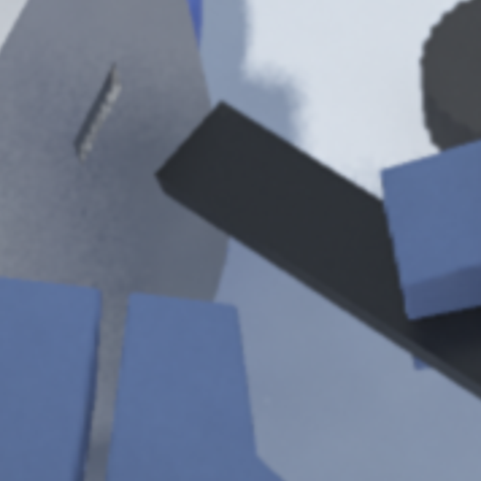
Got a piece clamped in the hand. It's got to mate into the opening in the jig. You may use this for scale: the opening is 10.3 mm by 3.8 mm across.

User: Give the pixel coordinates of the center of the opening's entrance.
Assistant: [97, 114]
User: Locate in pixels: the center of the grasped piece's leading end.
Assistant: [192, 146]
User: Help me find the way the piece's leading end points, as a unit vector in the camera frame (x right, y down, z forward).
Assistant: [-0.79, -0.53, 0.31]
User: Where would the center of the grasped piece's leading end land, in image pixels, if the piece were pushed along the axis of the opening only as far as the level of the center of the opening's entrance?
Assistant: [97, 123]
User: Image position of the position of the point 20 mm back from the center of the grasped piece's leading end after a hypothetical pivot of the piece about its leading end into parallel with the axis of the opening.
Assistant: [386, 193]
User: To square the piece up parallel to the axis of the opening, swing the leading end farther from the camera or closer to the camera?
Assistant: closer
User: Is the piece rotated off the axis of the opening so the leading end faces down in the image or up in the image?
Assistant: up
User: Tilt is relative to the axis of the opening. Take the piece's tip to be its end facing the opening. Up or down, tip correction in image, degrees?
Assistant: Down 16°
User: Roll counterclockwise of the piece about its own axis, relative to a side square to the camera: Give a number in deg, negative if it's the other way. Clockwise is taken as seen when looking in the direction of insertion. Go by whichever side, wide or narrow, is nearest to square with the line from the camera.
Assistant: -19
